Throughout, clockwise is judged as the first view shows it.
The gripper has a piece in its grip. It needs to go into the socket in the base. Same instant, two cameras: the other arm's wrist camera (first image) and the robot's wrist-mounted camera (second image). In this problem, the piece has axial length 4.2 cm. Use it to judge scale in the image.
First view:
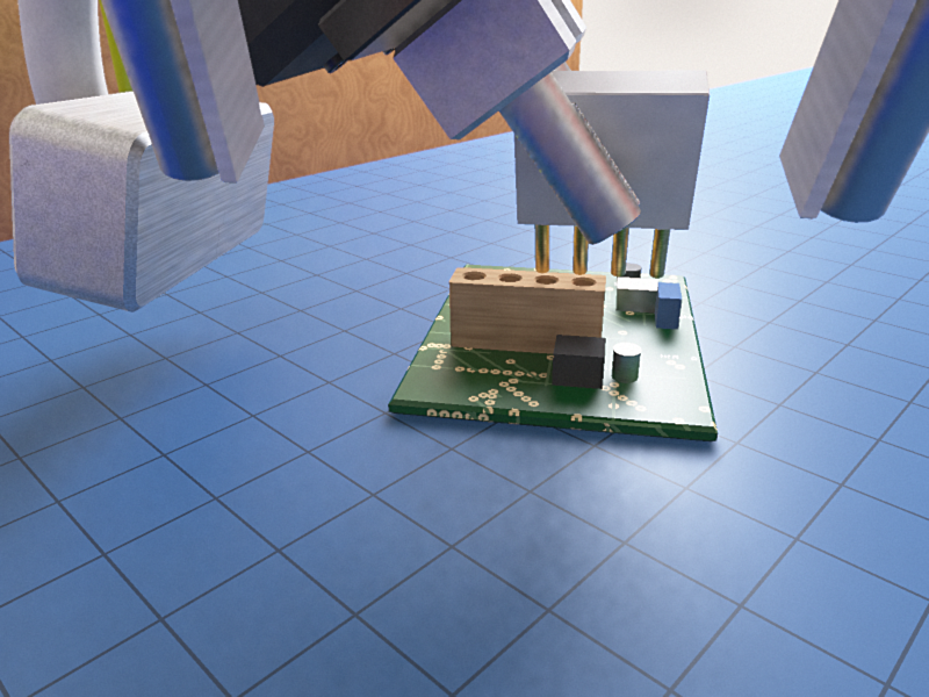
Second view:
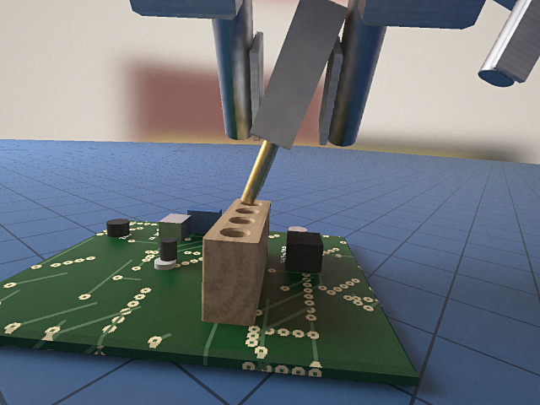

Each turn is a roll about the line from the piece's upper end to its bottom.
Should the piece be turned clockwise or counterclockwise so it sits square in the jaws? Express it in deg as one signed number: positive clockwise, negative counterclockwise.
0
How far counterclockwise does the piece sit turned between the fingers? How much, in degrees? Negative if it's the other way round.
0
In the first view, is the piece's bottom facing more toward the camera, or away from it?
away
